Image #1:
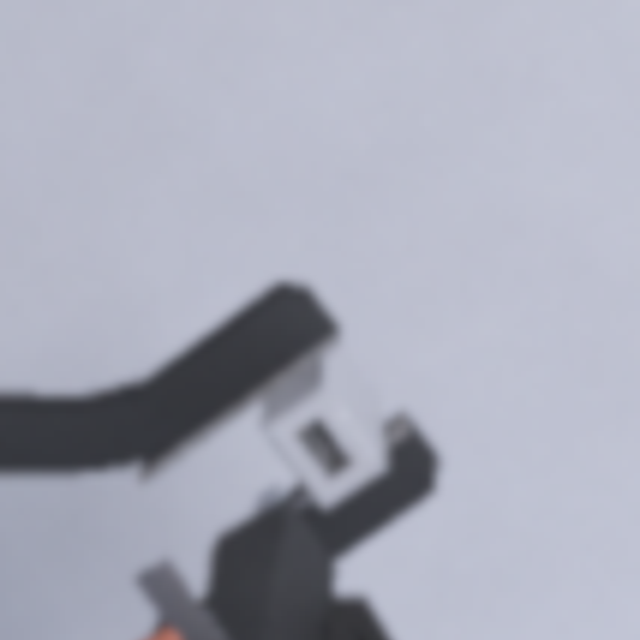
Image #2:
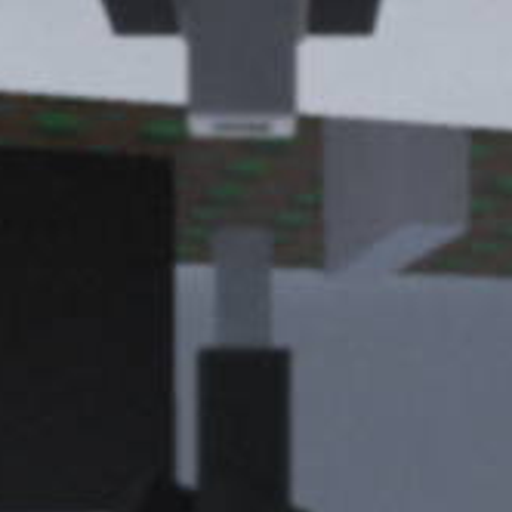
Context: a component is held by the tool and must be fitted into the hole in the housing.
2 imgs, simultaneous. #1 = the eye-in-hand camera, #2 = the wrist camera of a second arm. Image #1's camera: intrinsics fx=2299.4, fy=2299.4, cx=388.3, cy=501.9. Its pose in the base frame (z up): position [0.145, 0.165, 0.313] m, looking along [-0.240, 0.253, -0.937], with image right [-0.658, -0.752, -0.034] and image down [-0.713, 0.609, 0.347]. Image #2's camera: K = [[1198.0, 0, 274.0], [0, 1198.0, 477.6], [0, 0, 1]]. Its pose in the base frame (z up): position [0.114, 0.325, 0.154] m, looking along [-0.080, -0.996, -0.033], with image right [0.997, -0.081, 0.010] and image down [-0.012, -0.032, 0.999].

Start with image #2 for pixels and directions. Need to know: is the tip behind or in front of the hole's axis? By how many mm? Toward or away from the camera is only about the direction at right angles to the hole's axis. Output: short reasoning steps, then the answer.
Image #2: tip at (242, 231), hole at (242, 127)
Image #1: tip at (283, 510), hole at (323, 449)
Let g be the gap along the axis, d the offset away from image #2's camera, and s the offset to the right in image #2
s ≈ 0.0 mm
In image #2 it looks 8.7 mm out along the axis: 0.97 g + 0.25 d = 8.7
In image #1 it looks -3.4 mm across the axis (right is positive): 0.81 d - 0.59 s = -3.4
Solving: g = 10.1 mm, d = -4.2 mm
Answer: 4.2 mm in front

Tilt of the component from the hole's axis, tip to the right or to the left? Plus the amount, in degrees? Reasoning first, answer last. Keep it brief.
Tip at (242, 231)
20 mm back along its center line: (243, 460)
If it were straight, that would be at (242, 460)
The difference has a component of 0.4 px to the right
At about 11.43 px/mm, that's 0.4 / 11.43 = 0.0 mm
Its back end leans asin(0.0 / 20) = 0° that way
Answer: 0°

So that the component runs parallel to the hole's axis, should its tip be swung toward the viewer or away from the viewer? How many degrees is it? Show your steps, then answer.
If it were straight, the component would be seen about 80° from end-on
It's seen about 78° from end-on
Its back end leans 80 - 78 = 2° toward the viewer, so its tip points away from the viewer
Answer: 2° toward
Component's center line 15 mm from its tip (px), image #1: (273, 575)
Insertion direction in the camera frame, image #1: [-0.03, -0.32, 0.95]
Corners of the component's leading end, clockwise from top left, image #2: (215, 228), (271, 229), (269, 234), (214, 233)
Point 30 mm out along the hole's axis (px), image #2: (242, 458)
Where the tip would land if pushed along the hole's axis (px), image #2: (242, 114)
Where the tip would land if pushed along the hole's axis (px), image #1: (285, 474)

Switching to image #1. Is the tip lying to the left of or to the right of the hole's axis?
Left

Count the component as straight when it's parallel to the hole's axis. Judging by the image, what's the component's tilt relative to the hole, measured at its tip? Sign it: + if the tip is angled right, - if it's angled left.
2°
